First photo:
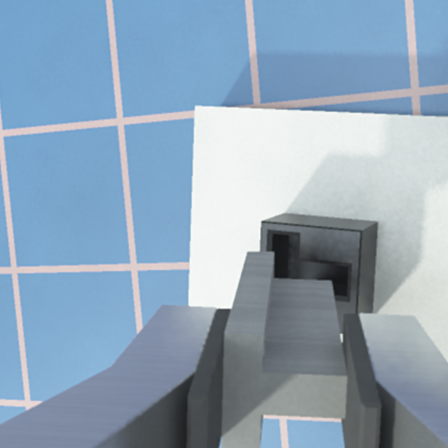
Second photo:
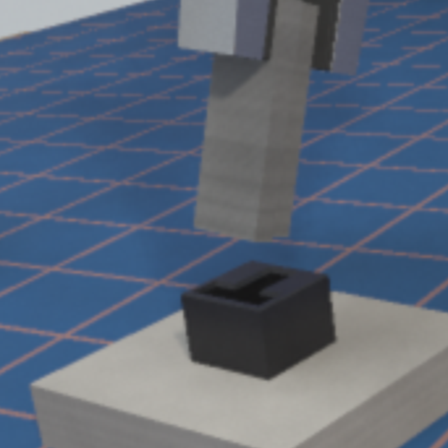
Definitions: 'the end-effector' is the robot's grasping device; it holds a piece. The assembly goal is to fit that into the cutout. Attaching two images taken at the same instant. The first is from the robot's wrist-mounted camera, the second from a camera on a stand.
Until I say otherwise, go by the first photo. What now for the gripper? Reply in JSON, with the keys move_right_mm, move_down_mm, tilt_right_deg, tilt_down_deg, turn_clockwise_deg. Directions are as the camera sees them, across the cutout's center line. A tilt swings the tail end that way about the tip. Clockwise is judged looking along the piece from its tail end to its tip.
{"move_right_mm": 0.5, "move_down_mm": -1.3, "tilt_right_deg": -18, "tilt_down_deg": -4, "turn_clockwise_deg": 0}
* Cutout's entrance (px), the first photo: (307, 277)
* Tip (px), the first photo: (288, 294)
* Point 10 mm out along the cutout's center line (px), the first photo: (293, 286)
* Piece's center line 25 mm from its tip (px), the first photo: (286, 333)
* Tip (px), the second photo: (251, 234)
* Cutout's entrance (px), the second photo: (255, 283)
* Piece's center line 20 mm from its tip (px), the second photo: (262, 145)
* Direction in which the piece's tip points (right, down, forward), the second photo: [-0.15, 0.98, 0.16]
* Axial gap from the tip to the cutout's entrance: 12.1 mm
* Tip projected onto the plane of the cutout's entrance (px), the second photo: (258, 284)
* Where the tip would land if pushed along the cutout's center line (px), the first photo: (305, 283)
